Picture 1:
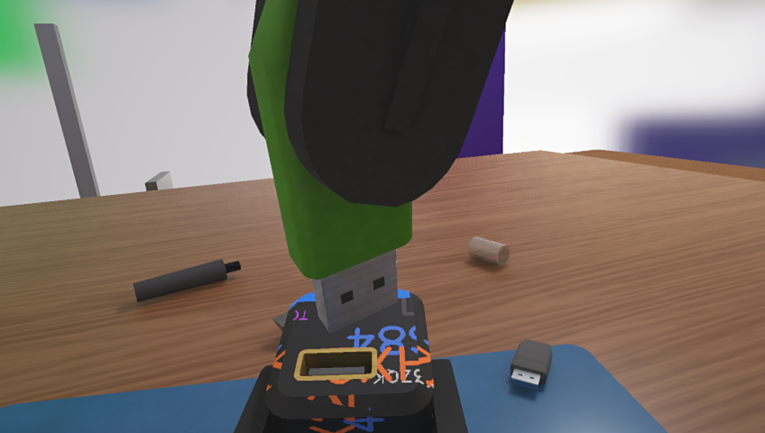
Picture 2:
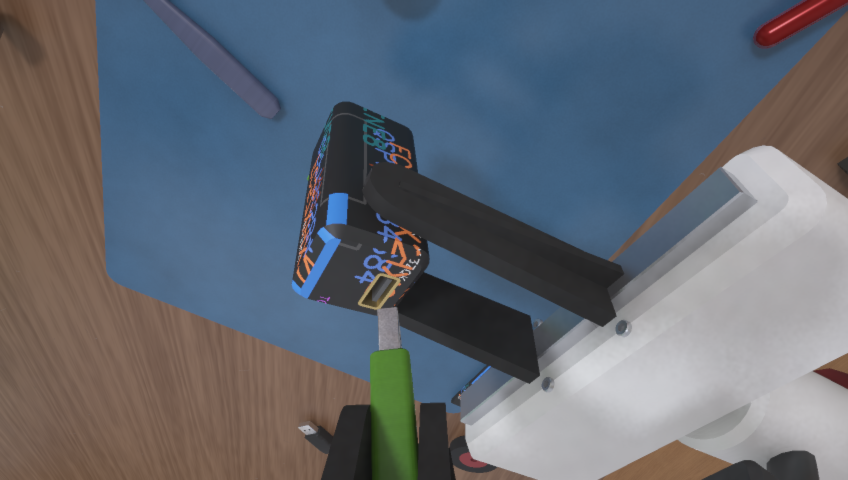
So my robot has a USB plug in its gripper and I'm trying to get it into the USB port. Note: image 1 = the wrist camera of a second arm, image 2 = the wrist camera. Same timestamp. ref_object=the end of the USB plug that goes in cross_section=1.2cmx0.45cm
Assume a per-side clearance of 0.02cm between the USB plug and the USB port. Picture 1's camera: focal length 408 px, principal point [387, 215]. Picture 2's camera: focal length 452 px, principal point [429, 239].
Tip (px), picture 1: [358, 309]
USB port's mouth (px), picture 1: [336, 363]
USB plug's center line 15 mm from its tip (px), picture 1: [350, 229]
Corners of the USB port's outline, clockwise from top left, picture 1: [303, 353], [372, 351], [371, 374], [298, 376]
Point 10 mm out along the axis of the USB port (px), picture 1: [330, 322]
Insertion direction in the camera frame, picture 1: [0.04, 0.85, 0.52]
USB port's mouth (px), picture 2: [378, 292]
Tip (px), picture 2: [389, 322]
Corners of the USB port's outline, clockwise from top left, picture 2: [380, 275], [397, 280], [377, 307], [360, 303]
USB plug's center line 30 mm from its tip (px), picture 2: [397, 454]
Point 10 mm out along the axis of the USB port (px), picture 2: [379, 323]
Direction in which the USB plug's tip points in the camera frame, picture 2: [-0.11, -0.69, 0.71]
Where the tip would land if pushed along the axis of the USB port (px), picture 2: [387, 281]
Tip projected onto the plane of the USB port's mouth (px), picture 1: [364, 364]
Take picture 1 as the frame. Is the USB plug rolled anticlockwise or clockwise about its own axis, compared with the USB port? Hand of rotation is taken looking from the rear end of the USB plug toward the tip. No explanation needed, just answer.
Anticlockwise
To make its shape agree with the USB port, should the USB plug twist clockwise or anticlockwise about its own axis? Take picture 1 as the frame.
Clockwise
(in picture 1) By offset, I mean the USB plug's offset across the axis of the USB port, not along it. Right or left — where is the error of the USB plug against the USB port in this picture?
Right
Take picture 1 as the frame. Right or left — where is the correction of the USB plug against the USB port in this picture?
Left
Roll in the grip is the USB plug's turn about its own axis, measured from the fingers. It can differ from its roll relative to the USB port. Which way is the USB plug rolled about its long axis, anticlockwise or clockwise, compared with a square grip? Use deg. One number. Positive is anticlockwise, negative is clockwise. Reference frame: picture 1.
0
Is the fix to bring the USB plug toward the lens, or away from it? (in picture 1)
Away from the lens, 1.1 mm.
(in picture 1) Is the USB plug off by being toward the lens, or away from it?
Toward the lens, 1.1 mm.
